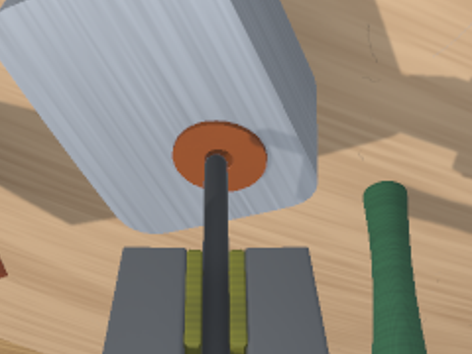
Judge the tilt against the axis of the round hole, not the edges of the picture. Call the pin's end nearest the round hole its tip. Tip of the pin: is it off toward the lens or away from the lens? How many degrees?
Toward the lens, 3°

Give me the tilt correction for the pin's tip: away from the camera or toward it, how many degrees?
Away from the camera, 3°

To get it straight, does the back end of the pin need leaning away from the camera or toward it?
Toward the camera

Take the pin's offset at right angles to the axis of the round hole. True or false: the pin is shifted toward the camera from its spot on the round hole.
True

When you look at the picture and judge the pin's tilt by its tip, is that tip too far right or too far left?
The tip is too far left.

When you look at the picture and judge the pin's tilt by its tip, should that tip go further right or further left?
The tip should go further right.
